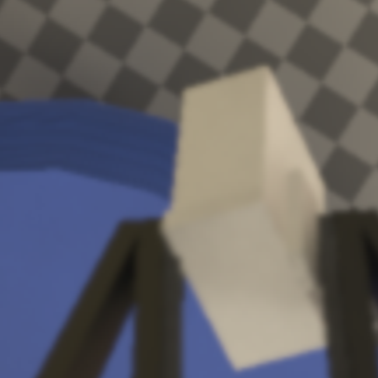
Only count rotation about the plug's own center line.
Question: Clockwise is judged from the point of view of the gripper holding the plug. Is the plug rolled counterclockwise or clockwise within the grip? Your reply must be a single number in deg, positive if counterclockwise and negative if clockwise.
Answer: 20

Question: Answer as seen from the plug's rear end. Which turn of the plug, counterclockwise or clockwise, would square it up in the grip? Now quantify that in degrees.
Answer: 20 degrees clockwise
